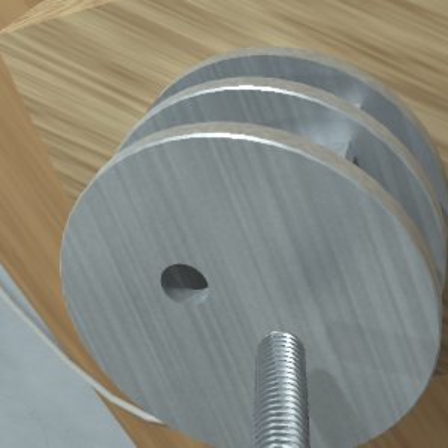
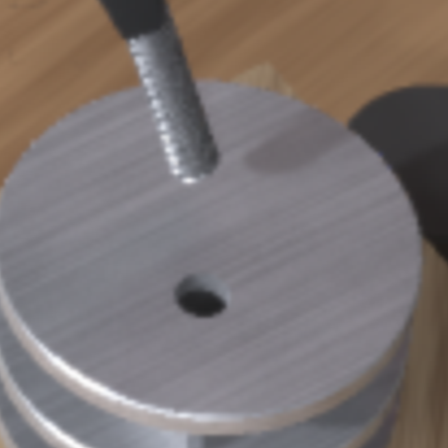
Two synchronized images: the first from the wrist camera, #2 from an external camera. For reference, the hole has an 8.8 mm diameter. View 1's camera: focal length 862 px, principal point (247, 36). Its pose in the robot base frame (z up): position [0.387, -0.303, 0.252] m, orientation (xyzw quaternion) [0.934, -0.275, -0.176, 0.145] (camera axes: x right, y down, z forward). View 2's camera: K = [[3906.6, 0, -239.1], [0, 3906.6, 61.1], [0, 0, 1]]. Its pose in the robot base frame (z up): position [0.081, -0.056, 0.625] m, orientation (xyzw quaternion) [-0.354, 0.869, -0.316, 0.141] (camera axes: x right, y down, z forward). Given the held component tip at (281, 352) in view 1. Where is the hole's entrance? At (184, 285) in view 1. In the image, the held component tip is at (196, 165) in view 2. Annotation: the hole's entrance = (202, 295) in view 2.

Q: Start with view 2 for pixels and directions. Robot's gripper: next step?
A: Swing the held component's back end 18° to the right and 6° toward the viewer, pivoting on its leading end. Shift the held component 3.0 mm to the right and 19.0 mm toward the viewer. Then push it straight in.
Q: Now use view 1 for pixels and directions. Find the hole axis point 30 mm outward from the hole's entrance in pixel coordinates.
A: (117, 417)
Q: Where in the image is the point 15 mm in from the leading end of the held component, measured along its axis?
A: (280, 403)
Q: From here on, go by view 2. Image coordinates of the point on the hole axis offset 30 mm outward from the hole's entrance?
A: (215, 174)
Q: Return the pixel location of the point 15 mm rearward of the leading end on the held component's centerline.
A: (173, 96)
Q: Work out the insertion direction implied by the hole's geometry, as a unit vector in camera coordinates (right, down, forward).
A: [0.02, 0.65, 0.76]
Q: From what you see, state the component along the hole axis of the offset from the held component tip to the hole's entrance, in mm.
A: 8.4 mm
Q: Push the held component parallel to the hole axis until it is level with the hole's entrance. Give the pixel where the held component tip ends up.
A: (193, 198)
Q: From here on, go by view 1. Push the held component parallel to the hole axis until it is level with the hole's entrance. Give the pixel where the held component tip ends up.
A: (291, 318)
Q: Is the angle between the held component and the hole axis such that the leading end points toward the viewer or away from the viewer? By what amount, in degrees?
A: away, 18°
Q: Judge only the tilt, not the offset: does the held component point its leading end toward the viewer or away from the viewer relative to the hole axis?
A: away
